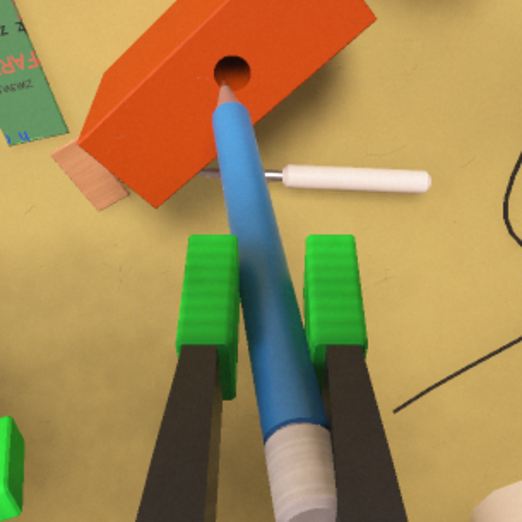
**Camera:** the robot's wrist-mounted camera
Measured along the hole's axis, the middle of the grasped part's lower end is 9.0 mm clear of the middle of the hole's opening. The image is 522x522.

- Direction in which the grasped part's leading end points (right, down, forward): [-0.15, -0.62, 0.77]
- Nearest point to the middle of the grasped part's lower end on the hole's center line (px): [233, 85]
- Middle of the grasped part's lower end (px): [223, 81]
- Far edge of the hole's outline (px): [233, 91]
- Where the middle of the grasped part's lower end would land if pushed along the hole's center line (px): [223, 69]
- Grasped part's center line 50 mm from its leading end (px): [245, 190]
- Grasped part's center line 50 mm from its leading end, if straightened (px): [226, 174]
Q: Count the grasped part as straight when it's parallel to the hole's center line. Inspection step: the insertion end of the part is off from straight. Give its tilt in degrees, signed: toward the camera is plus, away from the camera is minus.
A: 5°
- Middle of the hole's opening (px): [232, 73]
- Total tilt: 7 degrees
